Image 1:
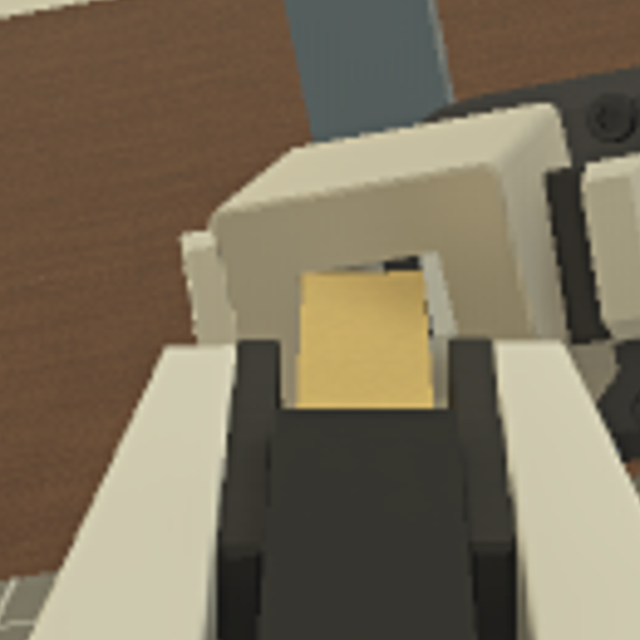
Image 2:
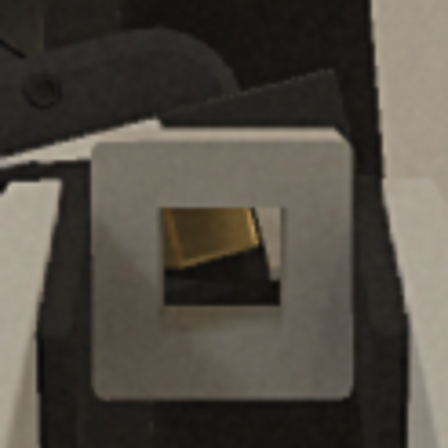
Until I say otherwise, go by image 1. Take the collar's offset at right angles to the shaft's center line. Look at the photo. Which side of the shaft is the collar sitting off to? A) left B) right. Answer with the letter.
B

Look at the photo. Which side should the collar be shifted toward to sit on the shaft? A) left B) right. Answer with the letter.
A

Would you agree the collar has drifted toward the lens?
No

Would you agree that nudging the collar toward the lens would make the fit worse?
No

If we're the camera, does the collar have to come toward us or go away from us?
toward us

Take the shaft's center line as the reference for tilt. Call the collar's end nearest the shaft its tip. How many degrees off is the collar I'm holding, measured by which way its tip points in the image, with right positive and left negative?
-17°

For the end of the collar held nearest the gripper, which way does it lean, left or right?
right
